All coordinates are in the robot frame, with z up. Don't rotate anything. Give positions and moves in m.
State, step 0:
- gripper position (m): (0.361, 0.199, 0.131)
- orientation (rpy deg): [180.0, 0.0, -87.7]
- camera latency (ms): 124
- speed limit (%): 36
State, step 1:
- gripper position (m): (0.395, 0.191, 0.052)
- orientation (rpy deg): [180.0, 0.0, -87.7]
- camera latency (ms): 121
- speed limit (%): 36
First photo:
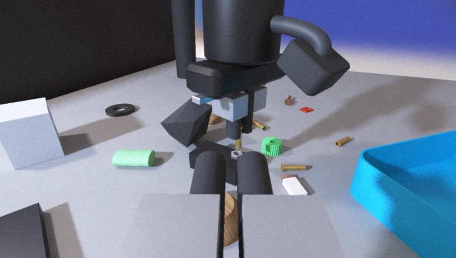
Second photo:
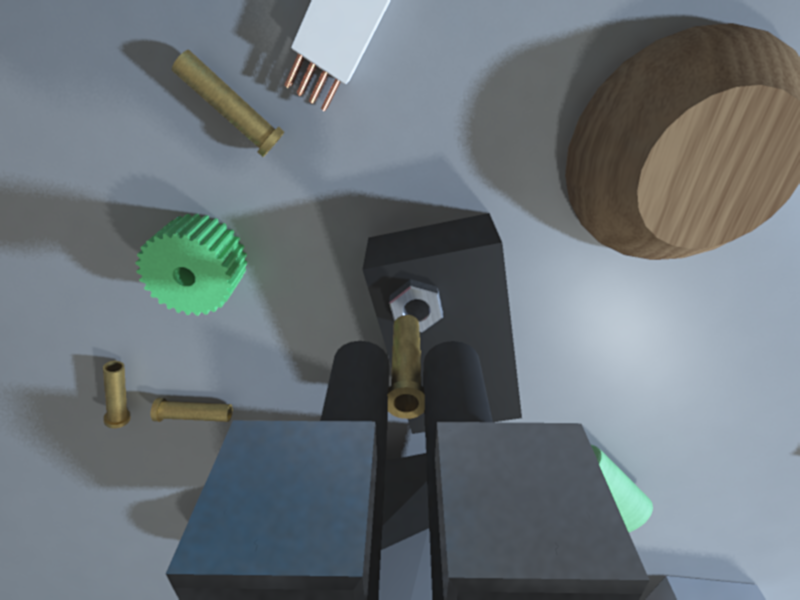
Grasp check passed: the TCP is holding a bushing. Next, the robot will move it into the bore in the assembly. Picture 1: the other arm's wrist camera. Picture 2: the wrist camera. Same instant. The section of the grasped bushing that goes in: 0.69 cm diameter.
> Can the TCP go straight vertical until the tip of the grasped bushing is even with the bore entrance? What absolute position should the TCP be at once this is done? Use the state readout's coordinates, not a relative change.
(0.395, 0.191, 0.045)
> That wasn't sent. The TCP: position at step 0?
(0.361, 0.199, 0.131)
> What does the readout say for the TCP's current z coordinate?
0.052 m
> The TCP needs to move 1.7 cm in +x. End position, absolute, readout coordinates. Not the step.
(0.412, 0.191, 0.052)
